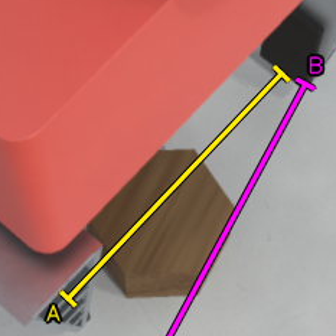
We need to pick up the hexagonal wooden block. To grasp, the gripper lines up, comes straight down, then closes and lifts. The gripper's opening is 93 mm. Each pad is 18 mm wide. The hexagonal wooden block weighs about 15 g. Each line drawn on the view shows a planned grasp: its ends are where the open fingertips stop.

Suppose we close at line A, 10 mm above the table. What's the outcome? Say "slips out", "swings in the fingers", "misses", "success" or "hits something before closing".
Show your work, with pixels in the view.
Open fingertips: (68, 298) and (281, 73)
Way in: clear.
The fingers overlap it by 13 mm from their tips.
Width at the pads: 37 mm
Once gripped, the pads press on it about 5° from head-on.
Weight: about 15 g
Center of mass: (159, 225), 5 mm horizontally from the middle of where it's gripped
The pads can hold that.
Answer: success
